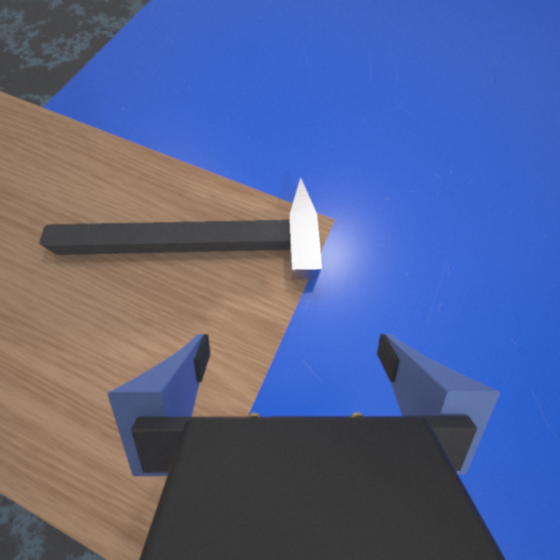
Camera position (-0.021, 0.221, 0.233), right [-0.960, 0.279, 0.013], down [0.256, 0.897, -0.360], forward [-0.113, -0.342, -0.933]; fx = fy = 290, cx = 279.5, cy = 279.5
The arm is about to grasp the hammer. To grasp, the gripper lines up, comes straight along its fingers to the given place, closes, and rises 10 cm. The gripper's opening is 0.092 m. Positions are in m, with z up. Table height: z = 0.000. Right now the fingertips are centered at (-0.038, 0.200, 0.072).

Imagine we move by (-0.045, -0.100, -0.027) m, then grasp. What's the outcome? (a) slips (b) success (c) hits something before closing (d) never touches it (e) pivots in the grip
d

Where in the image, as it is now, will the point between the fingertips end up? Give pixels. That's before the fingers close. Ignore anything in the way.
(309, 206)

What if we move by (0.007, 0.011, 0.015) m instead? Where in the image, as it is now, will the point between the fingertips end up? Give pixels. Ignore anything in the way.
(288, 364)

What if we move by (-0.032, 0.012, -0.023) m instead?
(346, 354)

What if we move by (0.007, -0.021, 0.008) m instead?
(271, 307)

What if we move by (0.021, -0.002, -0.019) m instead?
(258, 356)

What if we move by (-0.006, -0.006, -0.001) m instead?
(300, 331)

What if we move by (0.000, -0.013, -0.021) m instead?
(286, 329)

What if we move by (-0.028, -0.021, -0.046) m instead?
(319, 315)

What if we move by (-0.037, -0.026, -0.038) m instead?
(329, 302)
